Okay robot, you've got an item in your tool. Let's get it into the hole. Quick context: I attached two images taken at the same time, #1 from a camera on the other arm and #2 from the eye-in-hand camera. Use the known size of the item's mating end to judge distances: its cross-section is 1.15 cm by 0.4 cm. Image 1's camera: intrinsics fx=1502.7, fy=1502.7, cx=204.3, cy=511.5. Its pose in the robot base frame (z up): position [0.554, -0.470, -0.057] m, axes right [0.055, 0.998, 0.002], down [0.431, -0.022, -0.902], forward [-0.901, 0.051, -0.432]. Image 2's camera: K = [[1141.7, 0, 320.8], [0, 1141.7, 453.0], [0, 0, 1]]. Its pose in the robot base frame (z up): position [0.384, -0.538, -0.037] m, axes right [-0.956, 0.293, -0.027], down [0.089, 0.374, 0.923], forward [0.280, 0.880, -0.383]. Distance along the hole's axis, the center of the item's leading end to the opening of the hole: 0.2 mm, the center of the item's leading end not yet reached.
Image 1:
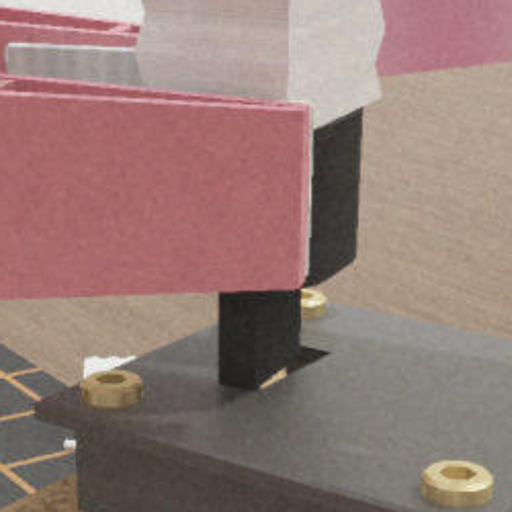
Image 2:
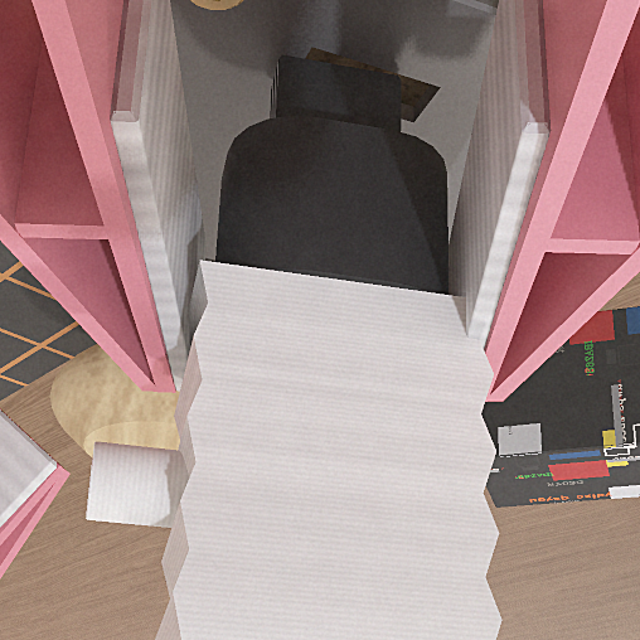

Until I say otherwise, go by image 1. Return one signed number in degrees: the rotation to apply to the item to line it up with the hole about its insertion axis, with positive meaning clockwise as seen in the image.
10
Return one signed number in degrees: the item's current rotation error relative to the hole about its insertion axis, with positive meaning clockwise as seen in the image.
-10
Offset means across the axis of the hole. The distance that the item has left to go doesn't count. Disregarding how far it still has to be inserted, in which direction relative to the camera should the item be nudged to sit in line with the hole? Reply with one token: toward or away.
away
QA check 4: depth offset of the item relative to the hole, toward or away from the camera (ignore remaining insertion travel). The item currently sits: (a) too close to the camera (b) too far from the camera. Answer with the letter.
a
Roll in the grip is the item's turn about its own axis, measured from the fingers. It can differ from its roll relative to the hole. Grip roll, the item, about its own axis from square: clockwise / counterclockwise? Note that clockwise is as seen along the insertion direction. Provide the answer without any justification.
clockwise
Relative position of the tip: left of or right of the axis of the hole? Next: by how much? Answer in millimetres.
left, 1.7 mm
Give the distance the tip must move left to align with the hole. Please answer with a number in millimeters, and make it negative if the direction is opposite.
-1.7
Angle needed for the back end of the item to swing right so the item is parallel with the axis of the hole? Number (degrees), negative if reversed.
0
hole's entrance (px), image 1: [275, 364]
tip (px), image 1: [259, 370]
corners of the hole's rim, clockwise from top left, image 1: [217, 376], [288, 342], [332, 352], [262, 388]
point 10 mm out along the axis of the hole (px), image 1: [278, 271]
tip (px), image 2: [335, 78]
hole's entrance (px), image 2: [365, 86]
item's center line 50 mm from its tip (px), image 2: [320, 597]
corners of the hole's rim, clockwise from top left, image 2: [311, 46], [440, 87], [413, 122], [289, 85]
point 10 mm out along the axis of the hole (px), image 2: [363, 174]
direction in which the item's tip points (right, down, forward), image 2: [0.03, -0.92, 0.38]
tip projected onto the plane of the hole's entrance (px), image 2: [335, 77]
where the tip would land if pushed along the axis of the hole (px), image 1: [259, 372]
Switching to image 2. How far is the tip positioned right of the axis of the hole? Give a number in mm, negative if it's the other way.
-2.8
